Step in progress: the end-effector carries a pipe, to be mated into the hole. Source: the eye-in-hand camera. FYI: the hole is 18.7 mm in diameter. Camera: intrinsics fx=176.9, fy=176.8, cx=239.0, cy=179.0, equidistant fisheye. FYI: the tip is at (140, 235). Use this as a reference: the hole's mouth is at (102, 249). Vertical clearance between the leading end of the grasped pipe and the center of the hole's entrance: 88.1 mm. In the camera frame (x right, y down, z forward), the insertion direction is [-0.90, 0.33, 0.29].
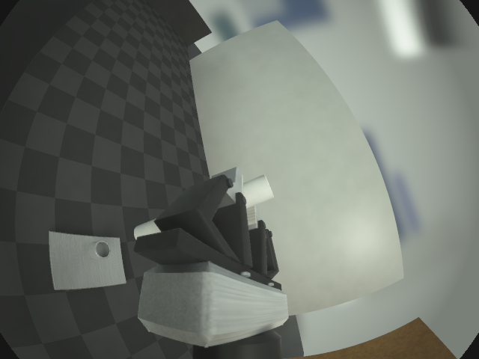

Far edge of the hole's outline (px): (109, 248)
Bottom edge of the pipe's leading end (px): (143, 244)
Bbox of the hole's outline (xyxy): [96, 241, 109, 257]
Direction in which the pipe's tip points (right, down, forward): [-0.92, 0.38, 0.12]
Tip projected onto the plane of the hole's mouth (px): (101, 243)
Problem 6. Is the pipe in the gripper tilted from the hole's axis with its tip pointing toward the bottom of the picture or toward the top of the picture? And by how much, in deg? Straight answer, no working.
4.5 degrees down
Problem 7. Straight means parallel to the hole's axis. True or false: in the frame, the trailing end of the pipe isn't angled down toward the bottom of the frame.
True
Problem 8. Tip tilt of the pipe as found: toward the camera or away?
As found, the tip is tilted 9.4° toward the camera.
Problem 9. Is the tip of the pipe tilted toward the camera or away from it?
toward
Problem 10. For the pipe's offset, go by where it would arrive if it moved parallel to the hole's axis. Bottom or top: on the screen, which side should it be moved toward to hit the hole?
bottom
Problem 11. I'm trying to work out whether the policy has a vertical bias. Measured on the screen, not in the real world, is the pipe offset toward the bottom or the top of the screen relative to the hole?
Top
